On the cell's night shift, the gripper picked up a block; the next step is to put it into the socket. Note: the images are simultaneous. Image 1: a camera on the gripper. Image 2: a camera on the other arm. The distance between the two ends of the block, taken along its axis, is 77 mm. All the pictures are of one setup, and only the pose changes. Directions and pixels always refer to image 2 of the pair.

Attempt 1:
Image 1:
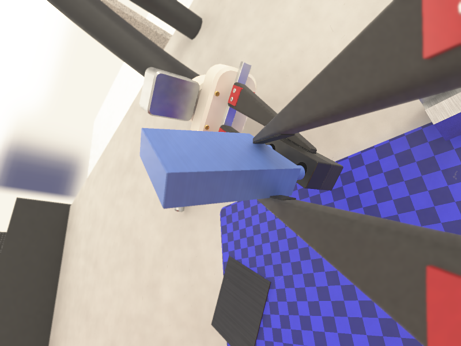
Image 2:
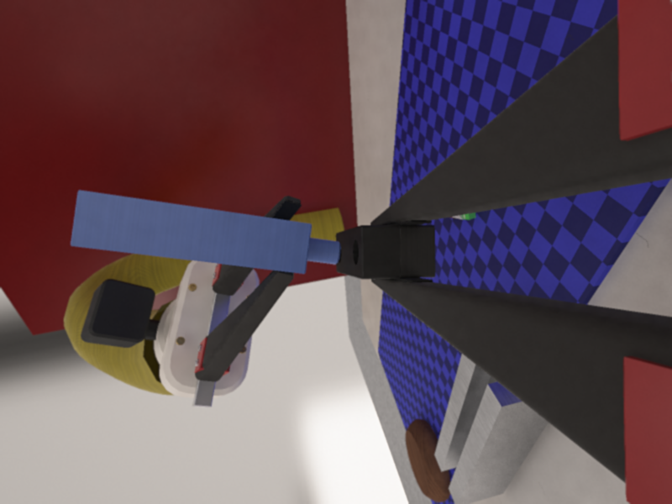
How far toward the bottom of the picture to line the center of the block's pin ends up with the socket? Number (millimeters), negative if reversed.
+0.1

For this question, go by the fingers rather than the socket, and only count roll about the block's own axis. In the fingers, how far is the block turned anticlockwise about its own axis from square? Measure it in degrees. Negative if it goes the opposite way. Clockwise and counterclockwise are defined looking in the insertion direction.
-27

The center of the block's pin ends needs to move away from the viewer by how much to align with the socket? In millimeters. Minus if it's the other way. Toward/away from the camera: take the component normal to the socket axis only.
-4.6

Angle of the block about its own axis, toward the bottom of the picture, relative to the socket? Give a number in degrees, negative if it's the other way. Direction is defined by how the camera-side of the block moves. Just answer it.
+1

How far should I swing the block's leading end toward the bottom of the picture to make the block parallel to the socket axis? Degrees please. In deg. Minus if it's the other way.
-8
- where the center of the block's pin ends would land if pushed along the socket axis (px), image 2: (344, 252)
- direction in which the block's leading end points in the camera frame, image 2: [0.98, 0.13, 0.18]

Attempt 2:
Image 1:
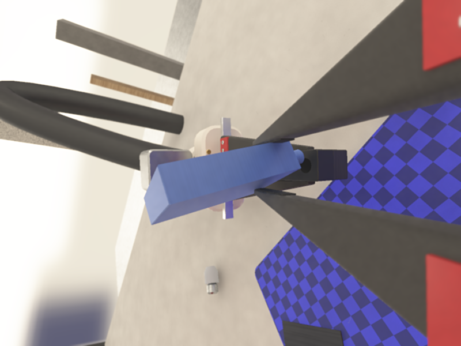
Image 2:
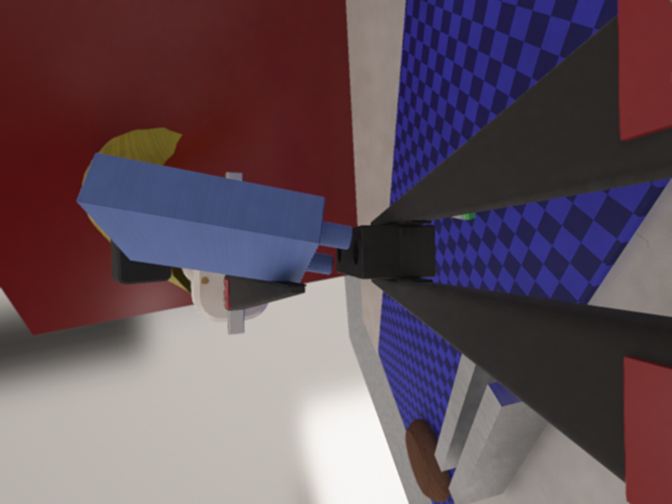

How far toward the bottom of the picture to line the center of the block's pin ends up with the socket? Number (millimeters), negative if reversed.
-0.2

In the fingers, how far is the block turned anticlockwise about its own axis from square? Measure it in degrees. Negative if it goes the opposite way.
+20

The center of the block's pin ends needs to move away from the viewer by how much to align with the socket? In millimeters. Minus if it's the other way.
0.0

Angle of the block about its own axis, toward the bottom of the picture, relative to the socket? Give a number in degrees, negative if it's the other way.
-20

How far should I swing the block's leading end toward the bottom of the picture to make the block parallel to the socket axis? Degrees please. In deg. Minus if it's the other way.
-10
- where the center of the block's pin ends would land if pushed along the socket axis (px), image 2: (346, 252)
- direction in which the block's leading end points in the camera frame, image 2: [0.97, 0.16, 0.18]

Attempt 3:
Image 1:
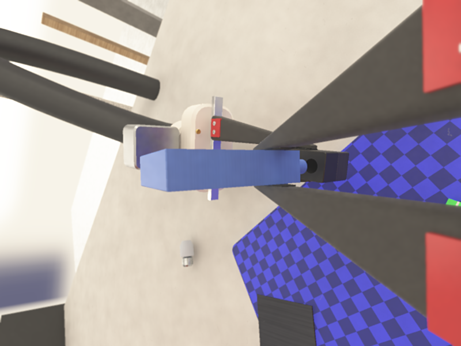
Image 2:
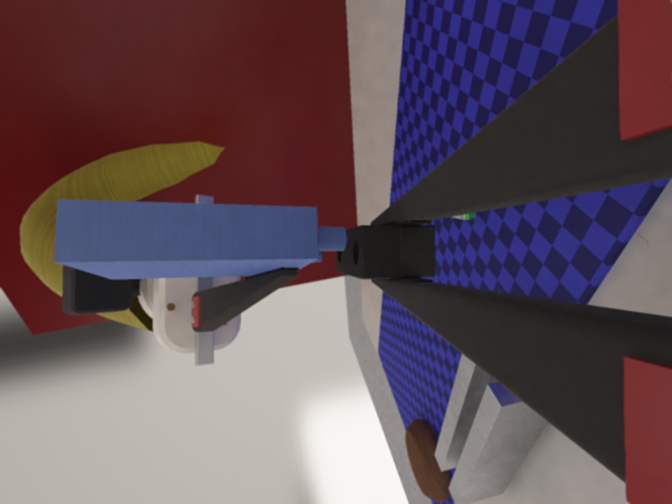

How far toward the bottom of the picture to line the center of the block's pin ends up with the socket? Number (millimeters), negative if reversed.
+2.2

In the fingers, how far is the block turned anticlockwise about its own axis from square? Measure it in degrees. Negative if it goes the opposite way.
0

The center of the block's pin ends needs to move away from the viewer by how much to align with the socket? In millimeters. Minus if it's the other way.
-0.1

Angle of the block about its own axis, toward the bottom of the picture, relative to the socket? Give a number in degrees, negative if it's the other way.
-9

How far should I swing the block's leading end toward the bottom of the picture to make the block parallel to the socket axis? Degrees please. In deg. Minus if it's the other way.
0
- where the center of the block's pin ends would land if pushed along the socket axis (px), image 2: (346, 246)
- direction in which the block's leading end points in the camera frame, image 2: [0.95, -0.01, 0.30]

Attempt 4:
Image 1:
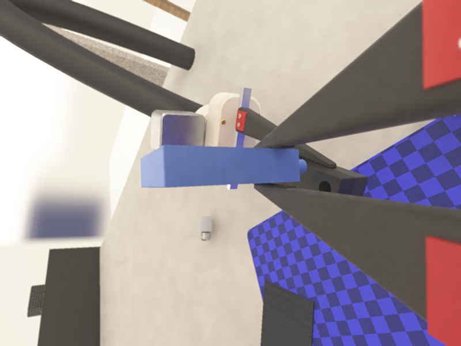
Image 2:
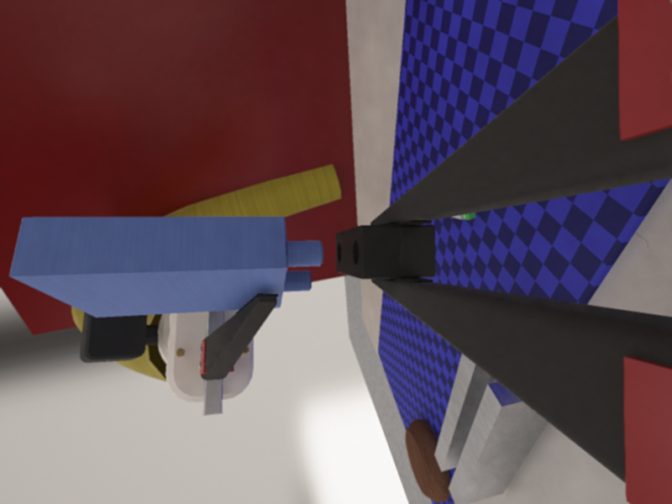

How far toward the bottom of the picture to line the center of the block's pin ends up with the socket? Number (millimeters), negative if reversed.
-5.5

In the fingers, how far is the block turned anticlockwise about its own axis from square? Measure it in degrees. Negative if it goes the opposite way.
+3

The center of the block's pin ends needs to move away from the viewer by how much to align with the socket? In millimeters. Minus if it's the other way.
+6.3

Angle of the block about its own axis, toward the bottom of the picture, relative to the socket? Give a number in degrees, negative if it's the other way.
-21

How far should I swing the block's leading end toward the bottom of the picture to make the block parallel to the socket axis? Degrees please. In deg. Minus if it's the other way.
0
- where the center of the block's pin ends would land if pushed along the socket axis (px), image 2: (350, 267)
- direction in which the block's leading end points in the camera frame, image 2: [0.98, -0.02, 0.20]

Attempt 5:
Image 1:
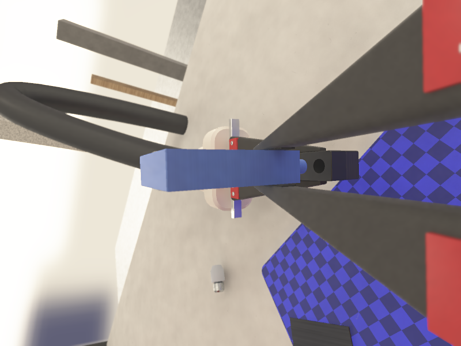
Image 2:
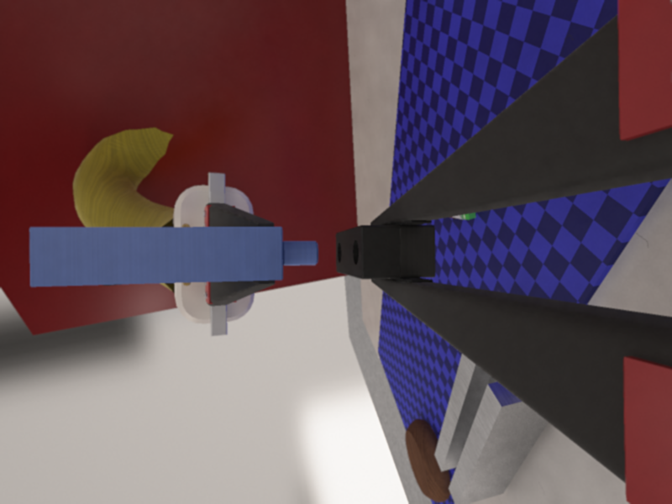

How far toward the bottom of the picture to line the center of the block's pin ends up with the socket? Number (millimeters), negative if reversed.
0.0

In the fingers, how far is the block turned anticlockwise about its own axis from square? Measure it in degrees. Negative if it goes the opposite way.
0

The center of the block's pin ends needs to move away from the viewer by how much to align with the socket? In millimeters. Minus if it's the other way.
0.0

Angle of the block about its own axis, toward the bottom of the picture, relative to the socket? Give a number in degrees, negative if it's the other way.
0

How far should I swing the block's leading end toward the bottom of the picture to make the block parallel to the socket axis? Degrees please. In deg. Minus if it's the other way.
0
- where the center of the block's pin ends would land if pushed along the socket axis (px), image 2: (346, 252)
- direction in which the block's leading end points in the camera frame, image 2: [0.98, -0.01, 0.17]

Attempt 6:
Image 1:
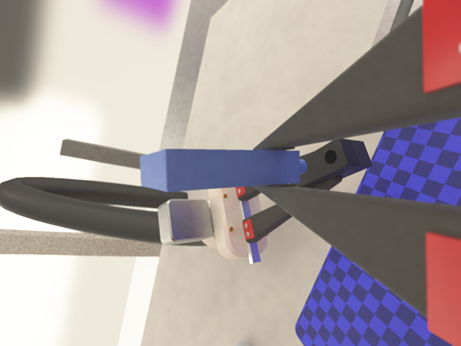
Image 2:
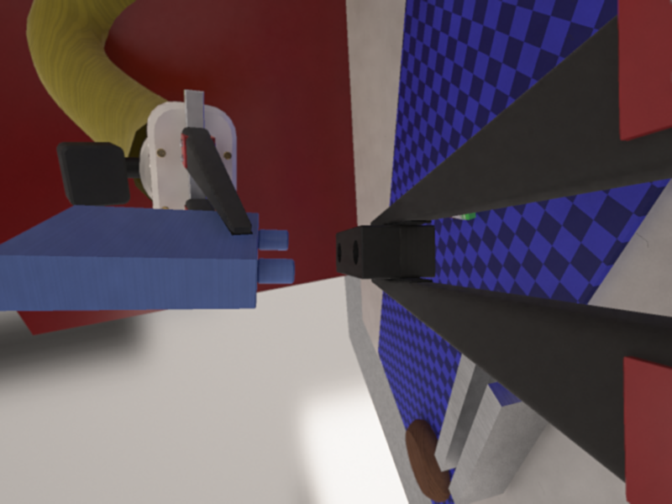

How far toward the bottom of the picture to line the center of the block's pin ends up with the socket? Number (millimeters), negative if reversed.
-0.3

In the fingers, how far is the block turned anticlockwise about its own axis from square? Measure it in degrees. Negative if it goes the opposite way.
0

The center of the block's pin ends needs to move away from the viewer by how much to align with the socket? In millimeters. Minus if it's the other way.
+2.6

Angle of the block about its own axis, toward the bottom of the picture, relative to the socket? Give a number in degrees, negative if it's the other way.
+21

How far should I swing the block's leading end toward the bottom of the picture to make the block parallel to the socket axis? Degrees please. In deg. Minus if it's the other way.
-2
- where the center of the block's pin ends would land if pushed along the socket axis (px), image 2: (348, 253)
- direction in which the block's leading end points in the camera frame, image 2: [0.98, 0.02, 0.20]
